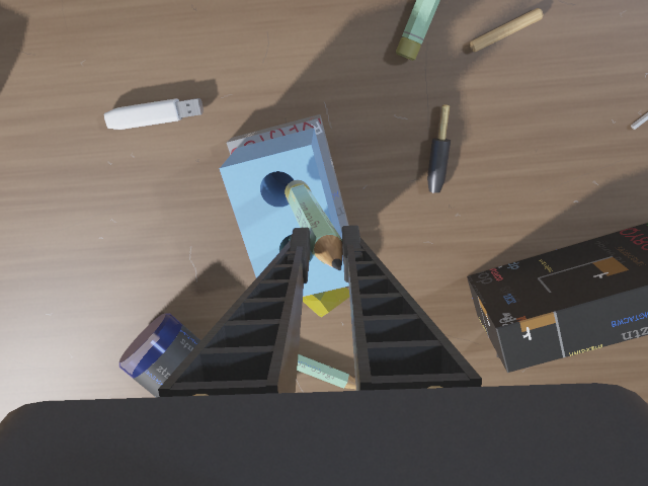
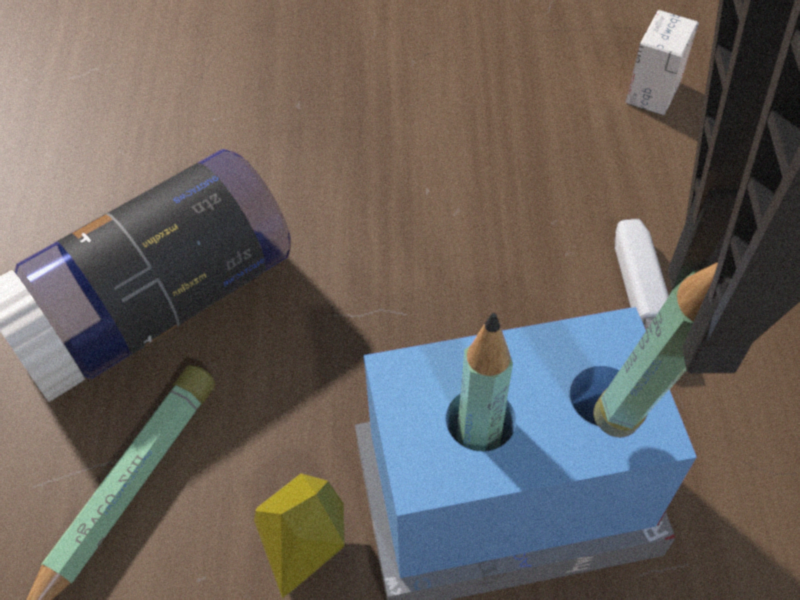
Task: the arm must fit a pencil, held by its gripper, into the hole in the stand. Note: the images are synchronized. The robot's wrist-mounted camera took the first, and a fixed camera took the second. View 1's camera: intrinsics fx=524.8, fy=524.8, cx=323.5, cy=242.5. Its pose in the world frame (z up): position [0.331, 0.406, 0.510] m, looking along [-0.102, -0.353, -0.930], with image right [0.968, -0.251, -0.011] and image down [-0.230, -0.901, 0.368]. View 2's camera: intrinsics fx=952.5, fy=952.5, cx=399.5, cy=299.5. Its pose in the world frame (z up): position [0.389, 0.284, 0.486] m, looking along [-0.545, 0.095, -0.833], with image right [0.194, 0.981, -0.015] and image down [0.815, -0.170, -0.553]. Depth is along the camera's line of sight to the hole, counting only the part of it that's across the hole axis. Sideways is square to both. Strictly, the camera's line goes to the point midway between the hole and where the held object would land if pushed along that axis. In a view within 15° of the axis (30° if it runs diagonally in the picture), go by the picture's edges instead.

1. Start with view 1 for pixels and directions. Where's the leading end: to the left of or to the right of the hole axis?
right
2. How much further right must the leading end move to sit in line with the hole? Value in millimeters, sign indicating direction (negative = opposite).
-8.0
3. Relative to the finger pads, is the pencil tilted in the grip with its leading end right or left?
left
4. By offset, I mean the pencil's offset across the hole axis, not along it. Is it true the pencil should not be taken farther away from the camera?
No
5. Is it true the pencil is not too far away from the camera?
Yes
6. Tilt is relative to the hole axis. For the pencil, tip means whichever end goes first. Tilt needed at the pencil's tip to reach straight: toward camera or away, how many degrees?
Toward, 4°
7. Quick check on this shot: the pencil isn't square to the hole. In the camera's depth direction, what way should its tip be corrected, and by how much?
Toward the camera, 4°
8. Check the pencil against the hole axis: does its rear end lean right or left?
right
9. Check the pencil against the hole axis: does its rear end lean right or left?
right
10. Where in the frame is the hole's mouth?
[278, 189]
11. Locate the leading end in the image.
[297, 191]
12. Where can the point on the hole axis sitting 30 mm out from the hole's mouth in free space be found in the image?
[271, 210]
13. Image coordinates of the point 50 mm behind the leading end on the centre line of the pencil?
[317, 227]
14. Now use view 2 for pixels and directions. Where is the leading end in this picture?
[616, 415]
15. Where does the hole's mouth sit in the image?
[604, 396]
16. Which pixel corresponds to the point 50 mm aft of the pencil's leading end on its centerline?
[673, 342]
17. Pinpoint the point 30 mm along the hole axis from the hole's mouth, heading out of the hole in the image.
[627, 329]
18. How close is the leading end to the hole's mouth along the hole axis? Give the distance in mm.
6.9 mm
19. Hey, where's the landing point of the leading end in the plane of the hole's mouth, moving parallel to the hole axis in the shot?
[611, 429]
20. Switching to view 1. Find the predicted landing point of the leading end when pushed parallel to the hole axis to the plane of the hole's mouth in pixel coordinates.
[297, 187]
